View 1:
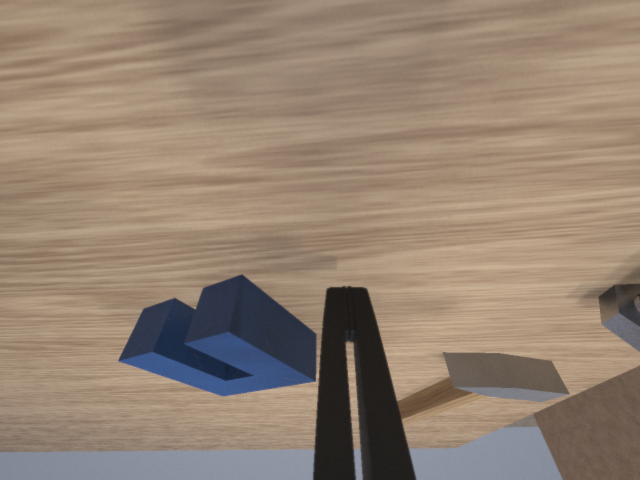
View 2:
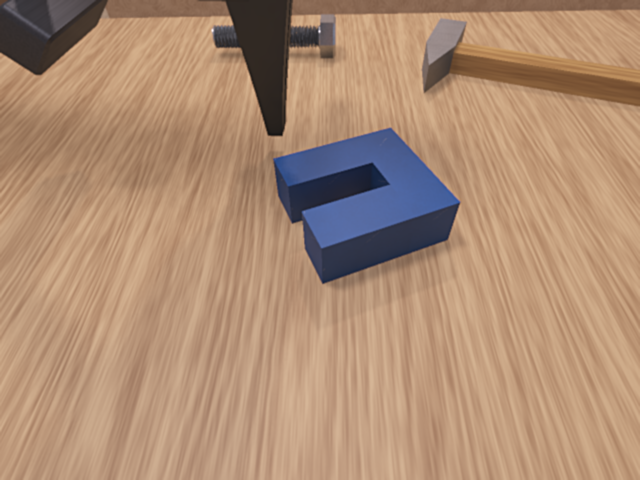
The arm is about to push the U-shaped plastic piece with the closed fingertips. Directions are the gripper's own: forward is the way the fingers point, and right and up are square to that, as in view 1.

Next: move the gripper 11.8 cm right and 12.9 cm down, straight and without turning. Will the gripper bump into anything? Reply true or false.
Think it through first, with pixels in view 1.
Path of the gripper's tip: [345, 292] to [489, 382]
Height above the table: 1.5 cm to 1.5 cm
After 13.8 cm, a finger hits the hammer at [458, 387].
Answer: true

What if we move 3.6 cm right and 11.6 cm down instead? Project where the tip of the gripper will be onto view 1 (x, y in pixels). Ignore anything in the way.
[385, 377]

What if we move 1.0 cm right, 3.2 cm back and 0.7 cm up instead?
[384, 365]

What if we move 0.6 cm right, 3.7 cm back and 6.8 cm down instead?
[355, 424]
